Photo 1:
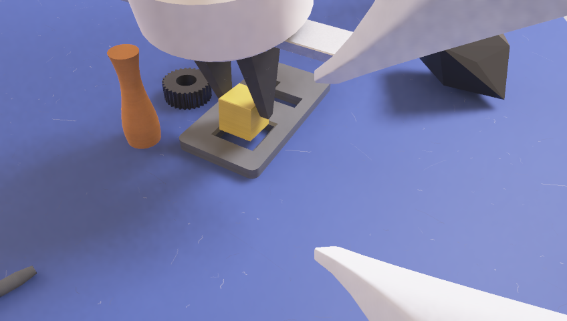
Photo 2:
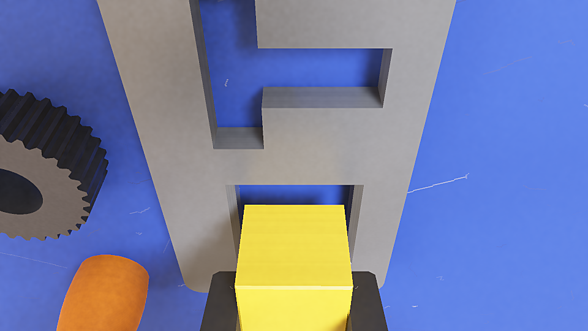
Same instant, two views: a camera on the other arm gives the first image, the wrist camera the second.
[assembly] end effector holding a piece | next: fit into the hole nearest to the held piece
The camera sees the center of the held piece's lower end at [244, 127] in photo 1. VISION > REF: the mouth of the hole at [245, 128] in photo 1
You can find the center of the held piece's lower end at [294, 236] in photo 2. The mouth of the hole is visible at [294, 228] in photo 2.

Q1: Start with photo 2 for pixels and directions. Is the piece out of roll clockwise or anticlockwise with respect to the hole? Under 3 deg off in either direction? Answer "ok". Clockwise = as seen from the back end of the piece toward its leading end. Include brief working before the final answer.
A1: Across its leading end, its midline runs from [250, 236] to [338, 236]
Matched to the hole, that would run from [250, 236] to [338, 236]
So it's rolled about 0°
Answer: ok

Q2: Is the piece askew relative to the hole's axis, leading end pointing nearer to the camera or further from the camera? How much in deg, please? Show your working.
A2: If it were straight, the piece would be seen about 53° from end-on
It's seen about 48° from end-on
Its back end leans 53 - 48 = 5° nearer to the camera, so its leading end points further from the camera
Answer: 5 deg further
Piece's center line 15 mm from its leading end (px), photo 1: [244, 106]
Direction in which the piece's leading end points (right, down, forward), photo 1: [-0.07, 0.77, 0.64]
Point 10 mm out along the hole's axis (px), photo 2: [294, 263]
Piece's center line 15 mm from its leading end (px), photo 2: [294, 289]
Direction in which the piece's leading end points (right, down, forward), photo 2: [0.01, -0.64, 0.77]
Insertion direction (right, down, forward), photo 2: [0.00, -0.69, 0.72]
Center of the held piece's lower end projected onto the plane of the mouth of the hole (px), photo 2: [294, 229]
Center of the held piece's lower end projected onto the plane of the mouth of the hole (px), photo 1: [244, 129]

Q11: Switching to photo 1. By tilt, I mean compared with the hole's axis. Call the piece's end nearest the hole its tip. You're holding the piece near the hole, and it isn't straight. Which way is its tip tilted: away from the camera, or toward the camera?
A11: toward

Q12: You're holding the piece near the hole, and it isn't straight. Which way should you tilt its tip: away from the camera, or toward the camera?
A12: away
